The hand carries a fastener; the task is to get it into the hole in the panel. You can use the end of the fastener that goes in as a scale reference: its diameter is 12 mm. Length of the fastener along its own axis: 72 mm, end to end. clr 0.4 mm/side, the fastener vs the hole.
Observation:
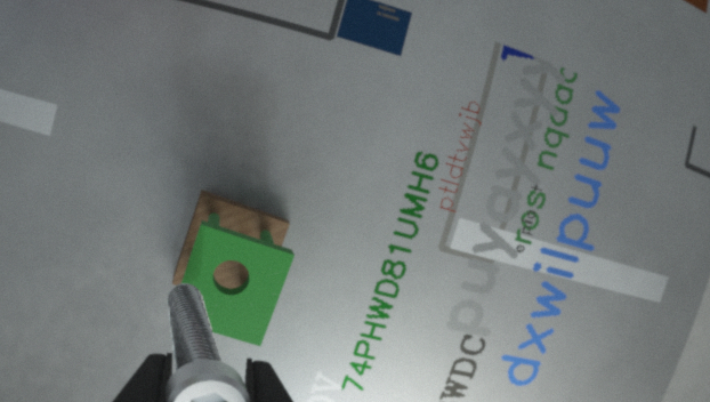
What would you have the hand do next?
Swing the fastener's rear end 8° left, pivoting on its tip. Shift the fastener 15 mm right and 6 mm closer to the camera. Then guide it straight in.
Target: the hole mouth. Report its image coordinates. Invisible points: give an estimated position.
[231, 277]
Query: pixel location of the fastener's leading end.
[184, 299]
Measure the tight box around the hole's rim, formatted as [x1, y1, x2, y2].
[212, 260, 249, 295]
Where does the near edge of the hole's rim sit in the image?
[233, 260]
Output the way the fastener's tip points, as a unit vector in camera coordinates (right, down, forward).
[-0.23, -0.13, 0.96]
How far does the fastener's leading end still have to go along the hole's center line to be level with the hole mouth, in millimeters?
8 mm
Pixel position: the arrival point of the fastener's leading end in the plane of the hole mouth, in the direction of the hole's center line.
[186, 291]
